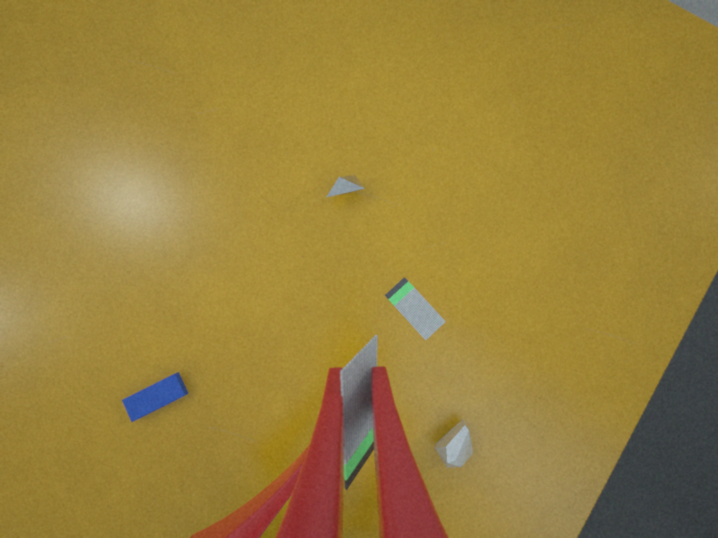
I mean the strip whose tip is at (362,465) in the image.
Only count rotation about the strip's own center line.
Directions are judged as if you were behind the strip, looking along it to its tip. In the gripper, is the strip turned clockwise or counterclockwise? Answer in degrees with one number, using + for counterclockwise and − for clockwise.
-31
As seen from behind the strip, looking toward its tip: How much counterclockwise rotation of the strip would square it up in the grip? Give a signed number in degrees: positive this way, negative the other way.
31
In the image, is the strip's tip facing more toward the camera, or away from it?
Away
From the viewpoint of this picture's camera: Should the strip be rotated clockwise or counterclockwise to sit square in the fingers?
Counterclockwise
